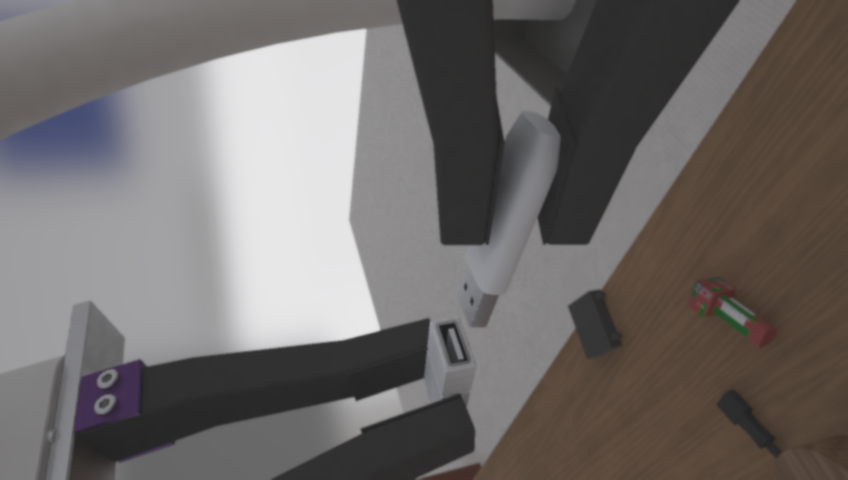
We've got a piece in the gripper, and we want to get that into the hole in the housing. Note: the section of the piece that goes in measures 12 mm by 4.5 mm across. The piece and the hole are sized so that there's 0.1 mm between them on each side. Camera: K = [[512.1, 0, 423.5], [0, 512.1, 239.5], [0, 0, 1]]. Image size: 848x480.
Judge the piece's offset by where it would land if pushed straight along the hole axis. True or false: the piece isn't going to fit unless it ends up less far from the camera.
True
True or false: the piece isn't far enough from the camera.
False
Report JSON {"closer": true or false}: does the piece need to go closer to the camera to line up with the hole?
{"closer": true}
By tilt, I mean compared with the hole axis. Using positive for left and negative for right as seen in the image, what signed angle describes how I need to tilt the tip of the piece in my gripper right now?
-7°
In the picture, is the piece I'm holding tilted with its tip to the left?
Yes
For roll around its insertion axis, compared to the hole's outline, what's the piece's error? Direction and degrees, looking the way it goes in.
Clockwise 3°
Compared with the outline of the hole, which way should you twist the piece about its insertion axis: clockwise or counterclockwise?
Twist it counterclockwise.
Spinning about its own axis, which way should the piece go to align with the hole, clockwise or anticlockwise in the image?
It should go anticlockwise.
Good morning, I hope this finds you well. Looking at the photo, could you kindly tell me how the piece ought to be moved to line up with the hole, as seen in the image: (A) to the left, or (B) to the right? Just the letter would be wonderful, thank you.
A
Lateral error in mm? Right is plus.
3.0 mm
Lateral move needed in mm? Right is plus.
-3.0 mm
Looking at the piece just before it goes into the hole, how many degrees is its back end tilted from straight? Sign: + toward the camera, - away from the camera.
-14°
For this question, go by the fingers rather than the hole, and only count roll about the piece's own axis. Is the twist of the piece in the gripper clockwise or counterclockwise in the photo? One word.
counterclockwise
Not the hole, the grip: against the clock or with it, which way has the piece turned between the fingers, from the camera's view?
against
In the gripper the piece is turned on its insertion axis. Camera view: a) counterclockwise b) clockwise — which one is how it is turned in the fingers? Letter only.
a
